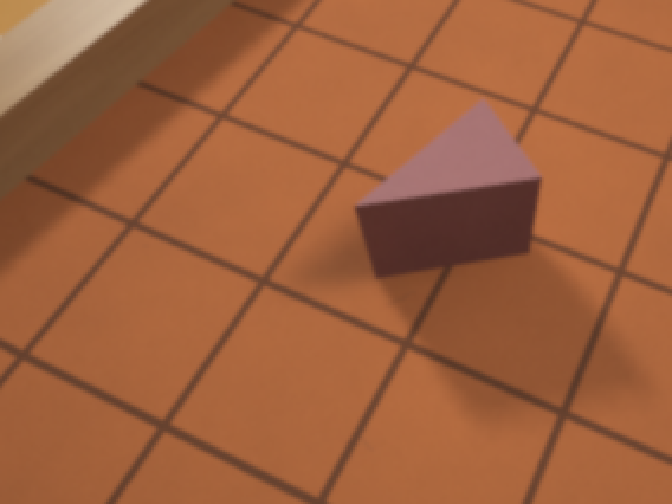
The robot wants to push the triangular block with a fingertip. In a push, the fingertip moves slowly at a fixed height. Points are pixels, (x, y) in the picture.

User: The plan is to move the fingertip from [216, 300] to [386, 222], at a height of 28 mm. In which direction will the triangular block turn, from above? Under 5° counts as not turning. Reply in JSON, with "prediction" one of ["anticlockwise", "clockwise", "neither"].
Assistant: {"prediction": "neither"}
